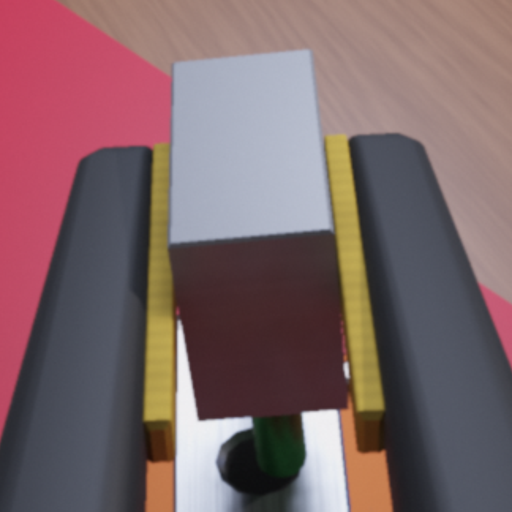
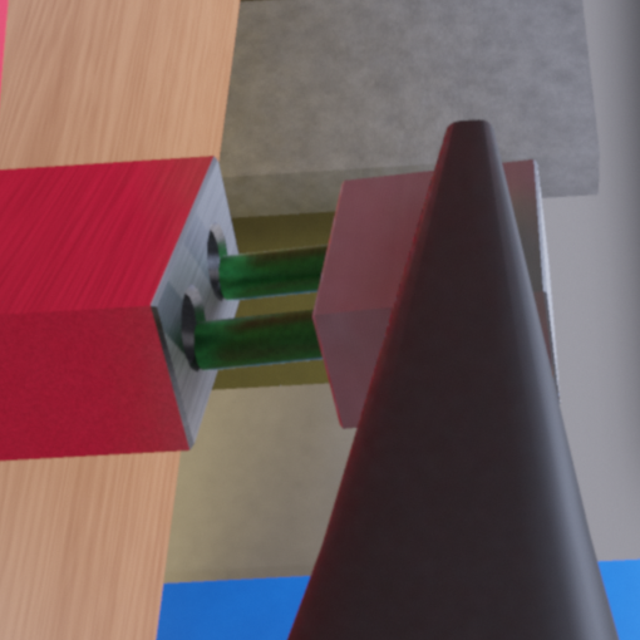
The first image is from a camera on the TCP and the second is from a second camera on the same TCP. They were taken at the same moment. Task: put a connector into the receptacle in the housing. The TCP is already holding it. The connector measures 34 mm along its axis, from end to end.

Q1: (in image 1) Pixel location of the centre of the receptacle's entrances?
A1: (256, 411)

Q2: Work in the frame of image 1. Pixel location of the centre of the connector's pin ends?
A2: (278, 407)

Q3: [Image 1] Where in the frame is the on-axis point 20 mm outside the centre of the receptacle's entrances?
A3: (248, 259)

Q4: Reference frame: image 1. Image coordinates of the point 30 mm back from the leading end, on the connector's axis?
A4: (249, 170)

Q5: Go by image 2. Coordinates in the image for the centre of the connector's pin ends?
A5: (214, 310)

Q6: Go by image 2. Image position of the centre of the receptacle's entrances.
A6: (206, 293)

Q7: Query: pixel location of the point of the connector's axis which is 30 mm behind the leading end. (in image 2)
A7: (512, 279)

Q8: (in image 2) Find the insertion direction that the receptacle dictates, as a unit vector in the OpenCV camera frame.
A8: [-1.00, 0.06, 0.04]

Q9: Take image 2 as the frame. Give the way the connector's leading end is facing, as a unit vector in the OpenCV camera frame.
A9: [-0.99, 0.10, 0.07]

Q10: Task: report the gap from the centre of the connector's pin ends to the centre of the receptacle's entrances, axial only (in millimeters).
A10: 0.3 mm

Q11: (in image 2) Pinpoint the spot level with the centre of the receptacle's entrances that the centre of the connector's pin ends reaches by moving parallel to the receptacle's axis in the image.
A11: (211, 311)

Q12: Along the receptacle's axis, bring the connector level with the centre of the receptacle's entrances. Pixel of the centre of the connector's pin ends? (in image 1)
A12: (279, 409)

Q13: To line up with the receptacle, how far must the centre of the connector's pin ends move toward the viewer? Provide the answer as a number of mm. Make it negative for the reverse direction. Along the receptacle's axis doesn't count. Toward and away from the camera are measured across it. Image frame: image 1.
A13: 0.1

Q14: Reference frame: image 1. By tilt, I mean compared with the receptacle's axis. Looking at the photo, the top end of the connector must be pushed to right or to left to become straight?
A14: right

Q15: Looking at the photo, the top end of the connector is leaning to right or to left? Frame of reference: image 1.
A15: left

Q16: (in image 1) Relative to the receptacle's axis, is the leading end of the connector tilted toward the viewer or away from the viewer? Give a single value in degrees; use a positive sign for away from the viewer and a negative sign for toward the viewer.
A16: 0
